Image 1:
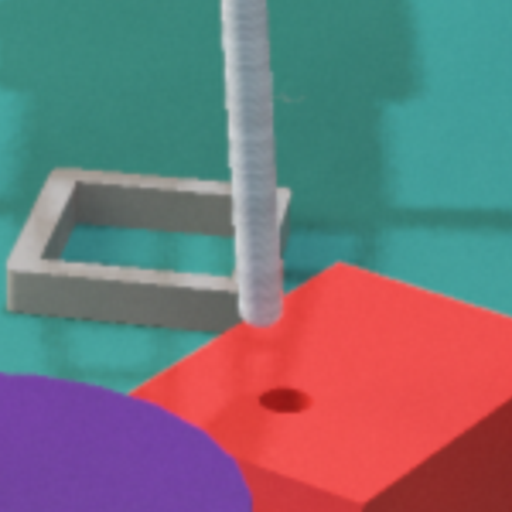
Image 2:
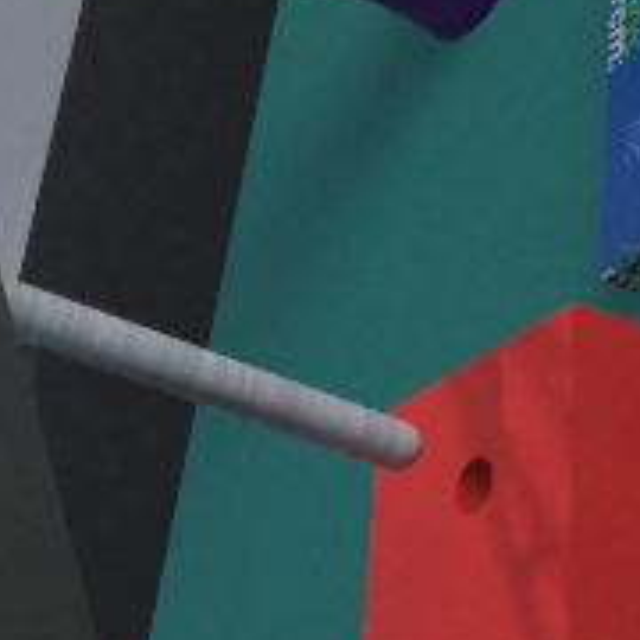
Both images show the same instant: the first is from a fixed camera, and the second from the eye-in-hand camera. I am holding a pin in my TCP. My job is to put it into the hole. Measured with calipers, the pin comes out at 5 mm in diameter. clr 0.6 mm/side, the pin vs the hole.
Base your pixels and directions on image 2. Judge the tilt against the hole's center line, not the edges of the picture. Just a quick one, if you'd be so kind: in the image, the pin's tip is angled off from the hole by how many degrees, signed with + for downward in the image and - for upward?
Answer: +4°
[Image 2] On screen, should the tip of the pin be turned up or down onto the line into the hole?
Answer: up
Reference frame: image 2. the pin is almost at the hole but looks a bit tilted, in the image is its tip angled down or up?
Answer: its tip is angled down.
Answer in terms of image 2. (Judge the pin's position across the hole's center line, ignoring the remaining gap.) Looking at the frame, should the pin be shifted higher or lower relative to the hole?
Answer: Lower
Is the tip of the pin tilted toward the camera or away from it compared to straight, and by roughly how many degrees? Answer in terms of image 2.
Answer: Away from the camera, 2°
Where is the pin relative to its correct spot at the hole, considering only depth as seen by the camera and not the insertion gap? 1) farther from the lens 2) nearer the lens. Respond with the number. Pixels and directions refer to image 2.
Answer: 2
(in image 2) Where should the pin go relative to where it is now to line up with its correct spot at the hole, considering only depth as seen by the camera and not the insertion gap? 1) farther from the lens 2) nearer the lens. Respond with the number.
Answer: 1
